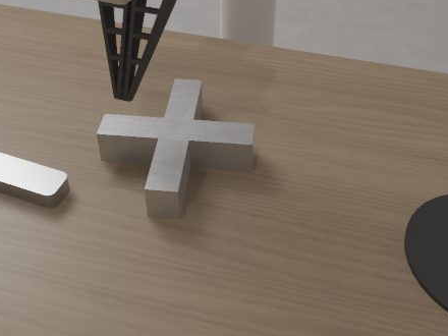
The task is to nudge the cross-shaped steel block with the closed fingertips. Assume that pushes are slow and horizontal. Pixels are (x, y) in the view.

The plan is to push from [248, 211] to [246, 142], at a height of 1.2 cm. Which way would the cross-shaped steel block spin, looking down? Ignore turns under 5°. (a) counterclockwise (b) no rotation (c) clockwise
a
